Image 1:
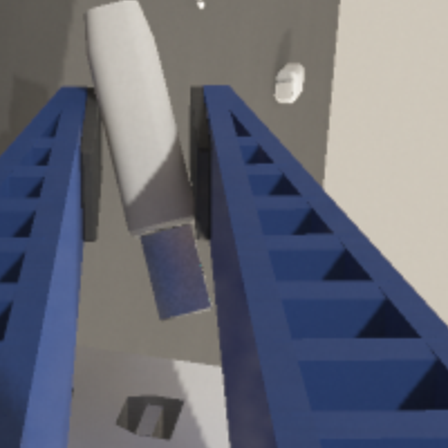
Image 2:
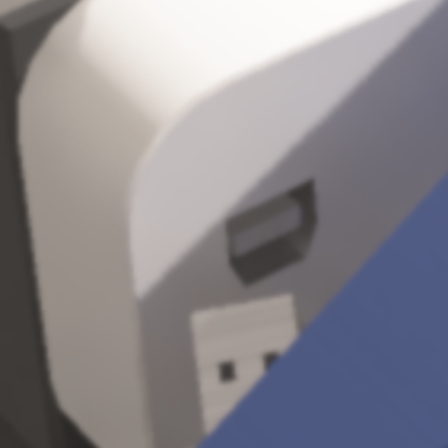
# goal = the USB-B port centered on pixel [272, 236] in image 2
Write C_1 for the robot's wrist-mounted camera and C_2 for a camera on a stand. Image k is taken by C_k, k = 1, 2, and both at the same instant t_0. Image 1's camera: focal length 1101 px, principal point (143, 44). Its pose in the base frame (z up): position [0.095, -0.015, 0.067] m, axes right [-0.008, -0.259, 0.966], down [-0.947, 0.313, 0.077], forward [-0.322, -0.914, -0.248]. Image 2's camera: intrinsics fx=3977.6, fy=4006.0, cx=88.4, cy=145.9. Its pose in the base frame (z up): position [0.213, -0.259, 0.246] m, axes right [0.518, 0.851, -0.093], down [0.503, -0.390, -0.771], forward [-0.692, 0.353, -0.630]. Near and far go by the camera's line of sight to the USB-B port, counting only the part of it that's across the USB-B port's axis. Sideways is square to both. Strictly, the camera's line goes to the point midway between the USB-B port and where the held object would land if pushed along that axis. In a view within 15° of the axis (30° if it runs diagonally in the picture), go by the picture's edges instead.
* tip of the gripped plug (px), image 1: (186, 314)
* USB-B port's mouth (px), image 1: (149, 415)
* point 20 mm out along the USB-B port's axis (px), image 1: (148, 285)
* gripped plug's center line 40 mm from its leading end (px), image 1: (120, 41)
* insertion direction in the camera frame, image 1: [0.01, 0.95, 0.32]
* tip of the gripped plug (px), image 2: (250, 322)
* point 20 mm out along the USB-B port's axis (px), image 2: (413, 369)
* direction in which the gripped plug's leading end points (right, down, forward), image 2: [-0.10, -0.86, 0.51]
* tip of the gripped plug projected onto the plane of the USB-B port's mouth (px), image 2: (177, 251)
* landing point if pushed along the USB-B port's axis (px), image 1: (186, 379)
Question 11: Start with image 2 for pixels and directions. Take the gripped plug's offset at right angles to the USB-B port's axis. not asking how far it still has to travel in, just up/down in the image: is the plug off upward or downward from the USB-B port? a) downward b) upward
a
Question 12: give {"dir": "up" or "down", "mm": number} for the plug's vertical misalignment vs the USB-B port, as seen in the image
{"dir": "down", "mm": 6.2}
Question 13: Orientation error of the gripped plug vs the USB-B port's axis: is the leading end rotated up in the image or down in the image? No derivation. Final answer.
up
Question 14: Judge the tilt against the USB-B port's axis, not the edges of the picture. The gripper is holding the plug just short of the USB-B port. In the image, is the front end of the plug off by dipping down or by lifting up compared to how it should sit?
up
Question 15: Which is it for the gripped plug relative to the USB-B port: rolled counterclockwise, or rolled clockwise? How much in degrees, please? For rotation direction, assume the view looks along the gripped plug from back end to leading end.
counterclockwise, 15°
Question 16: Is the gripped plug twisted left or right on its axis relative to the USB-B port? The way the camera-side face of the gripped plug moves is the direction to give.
left
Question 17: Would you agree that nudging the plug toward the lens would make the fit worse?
Yes
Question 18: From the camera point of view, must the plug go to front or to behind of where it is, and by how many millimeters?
To behind, 7.1 mm
